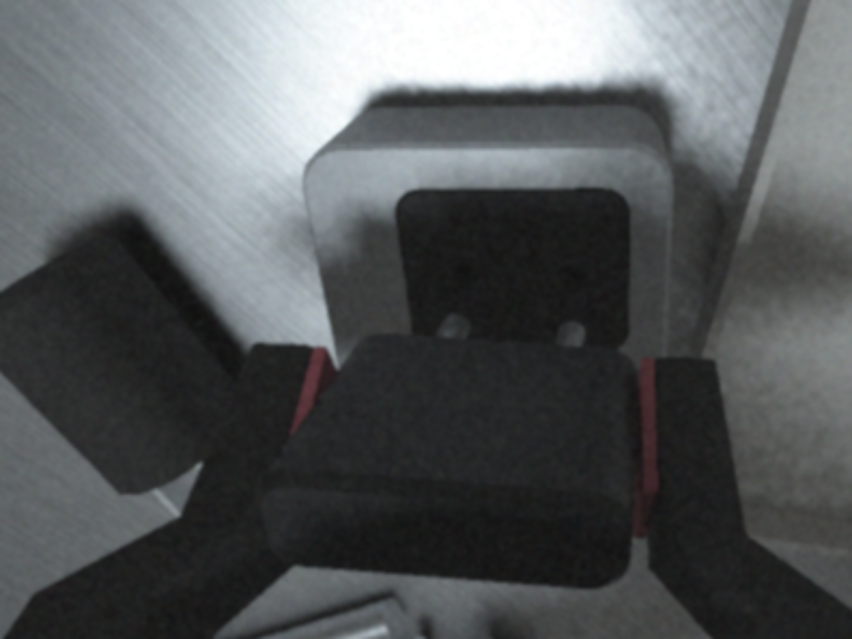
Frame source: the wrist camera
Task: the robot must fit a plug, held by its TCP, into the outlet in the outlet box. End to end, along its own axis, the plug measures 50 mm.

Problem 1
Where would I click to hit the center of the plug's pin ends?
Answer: (514, 328)

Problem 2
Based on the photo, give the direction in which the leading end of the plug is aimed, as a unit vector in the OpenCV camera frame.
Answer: [0.06, -0.46, 0.89]

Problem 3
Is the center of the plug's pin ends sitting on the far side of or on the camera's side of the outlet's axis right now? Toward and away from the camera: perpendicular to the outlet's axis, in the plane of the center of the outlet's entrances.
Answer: far side

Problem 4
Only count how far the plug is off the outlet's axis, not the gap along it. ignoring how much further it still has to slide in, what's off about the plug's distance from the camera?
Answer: it's too far

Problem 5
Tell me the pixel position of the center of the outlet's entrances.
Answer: (516, 275)

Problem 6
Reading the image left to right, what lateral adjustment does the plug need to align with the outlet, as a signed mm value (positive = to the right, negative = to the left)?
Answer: -1.4 mm

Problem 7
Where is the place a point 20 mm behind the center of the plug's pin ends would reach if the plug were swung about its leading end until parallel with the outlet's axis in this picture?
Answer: (500, 396)

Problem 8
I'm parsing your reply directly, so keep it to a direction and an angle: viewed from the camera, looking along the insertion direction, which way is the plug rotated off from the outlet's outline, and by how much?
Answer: clockwise 3°

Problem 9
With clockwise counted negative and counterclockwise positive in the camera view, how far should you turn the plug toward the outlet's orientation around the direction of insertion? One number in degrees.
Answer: +3°

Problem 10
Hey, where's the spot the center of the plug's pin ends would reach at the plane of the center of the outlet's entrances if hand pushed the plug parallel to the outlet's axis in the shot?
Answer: (520, 296)

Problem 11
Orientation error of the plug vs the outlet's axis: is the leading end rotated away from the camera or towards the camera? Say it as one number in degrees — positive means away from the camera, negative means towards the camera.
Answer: 1

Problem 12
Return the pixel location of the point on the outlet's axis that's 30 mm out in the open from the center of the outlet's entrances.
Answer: (496, 365)

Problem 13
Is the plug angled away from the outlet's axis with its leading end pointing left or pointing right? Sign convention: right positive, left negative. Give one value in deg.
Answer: 4

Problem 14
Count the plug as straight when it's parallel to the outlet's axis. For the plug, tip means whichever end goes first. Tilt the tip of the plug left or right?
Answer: Left

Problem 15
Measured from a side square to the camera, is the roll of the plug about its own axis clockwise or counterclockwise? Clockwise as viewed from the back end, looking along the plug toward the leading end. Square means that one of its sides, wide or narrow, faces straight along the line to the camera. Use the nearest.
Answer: counterclockwise
